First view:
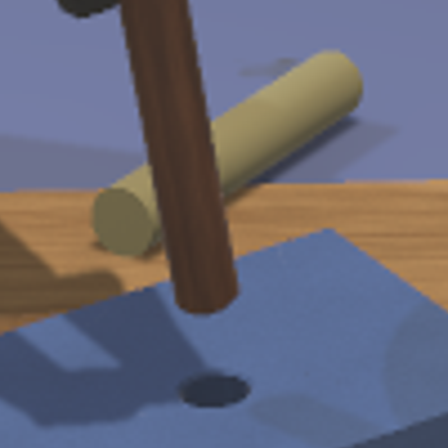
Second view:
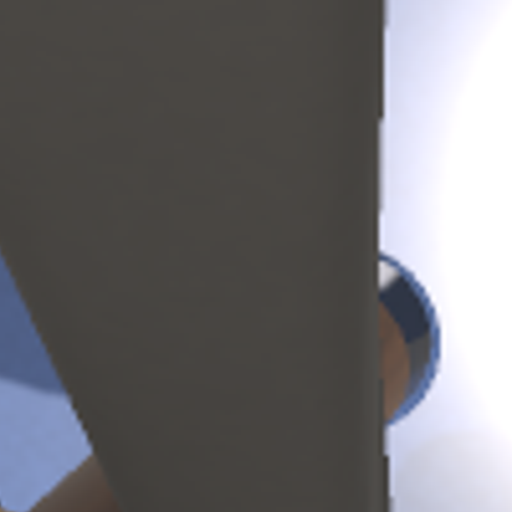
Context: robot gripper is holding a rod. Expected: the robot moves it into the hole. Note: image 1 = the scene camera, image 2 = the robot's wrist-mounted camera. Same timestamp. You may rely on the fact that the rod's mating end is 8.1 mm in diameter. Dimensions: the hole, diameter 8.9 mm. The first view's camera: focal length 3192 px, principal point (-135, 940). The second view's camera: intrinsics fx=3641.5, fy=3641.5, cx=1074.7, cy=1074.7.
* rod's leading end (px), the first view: (208, 301)
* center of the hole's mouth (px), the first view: (215, 388)
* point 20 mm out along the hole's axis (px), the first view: (205, 244)
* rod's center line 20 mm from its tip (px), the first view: (182, 159)
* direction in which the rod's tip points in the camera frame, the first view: [0.23, 0.72, 0.66]
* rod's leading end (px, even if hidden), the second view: (327, 359)
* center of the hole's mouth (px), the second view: (343, 339)
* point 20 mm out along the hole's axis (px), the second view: (313, 398)
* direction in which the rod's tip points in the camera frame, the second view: [-0.01, -0.38, 0.93]
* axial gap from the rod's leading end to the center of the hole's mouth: 12.0 mm
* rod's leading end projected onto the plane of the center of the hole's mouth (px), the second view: (344, 326)
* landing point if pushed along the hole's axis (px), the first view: (214, 386)
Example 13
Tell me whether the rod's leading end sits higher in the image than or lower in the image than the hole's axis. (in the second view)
higher
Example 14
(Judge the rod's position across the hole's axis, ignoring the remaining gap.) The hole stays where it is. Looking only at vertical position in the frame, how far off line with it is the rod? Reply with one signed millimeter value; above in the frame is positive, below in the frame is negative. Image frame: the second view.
+0.7 mm
